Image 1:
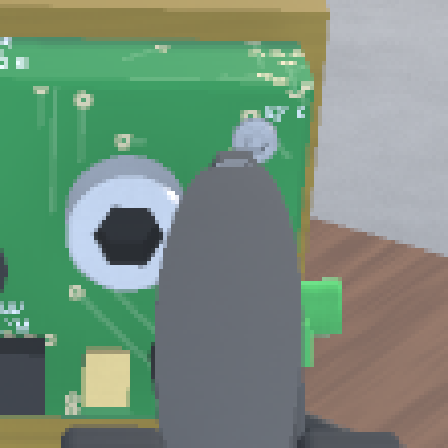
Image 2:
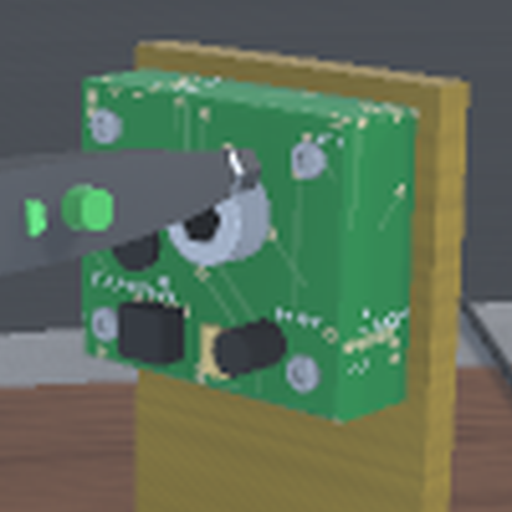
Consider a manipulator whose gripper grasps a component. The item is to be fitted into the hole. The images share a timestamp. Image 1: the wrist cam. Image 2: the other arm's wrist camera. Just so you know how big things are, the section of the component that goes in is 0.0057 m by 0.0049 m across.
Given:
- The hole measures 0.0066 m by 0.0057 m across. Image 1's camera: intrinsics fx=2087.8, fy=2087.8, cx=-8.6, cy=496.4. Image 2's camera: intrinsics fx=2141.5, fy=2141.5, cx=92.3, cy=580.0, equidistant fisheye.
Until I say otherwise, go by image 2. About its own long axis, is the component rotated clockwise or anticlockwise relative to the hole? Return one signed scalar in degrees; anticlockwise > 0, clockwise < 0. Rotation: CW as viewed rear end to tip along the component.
6
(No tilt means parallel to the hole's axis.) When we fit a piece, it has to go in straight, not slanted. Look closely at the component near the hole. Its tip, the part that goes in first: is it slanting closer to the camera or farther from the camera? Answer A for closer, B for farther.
A
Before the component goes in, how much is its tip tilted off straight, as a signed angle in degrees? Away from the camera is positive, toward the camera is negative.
-5°
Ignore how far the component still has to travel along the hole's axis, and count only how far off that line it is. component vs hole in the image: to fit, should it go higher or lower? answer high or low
low
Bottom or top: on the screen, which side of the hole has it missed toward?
top
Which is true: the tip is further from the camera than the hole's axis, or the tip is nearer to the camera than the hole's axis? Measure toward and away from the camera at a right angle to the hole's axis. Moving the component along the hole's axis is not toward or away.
Nearer
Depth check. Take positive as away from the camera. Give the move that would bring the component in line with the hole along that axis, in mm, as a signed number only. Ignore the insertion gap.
+11.5
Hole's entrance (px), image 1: [128, 236]
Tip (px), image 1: [234, 172]
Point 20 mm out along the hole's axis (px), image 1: [137, 323]
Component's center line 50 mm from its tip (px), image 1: [230, 422]
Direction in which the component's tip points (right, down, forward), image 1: [0.11, -0.51, 0.86]
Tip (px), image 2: [245, 168]
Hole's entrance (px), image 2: [199, 217]
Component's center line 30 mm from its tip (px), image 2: [49, 205]
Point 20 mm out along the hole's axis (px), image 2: [84, 244]
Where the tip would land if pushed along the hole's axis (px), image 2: [260, 165]
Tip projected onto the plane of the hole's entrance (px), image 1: [231, 162]
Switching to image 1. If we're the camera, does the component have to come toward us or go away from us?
away from us
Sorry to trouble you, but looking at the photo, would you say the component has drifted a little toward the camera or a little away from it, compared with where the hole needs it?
toward
